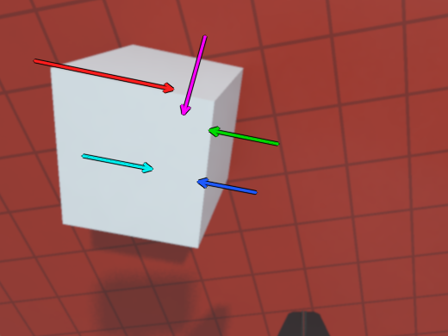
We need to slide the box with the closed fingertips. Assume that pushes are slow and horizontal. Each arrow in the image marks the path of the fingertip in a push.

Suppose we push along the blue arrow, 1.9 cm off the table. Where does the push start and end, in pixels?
From (255, 192) to (199, 181)

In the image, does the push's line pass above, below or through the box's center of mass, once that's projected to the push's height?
Below it

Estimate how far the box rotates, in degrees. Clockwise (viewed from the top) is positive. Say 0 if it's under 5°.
29
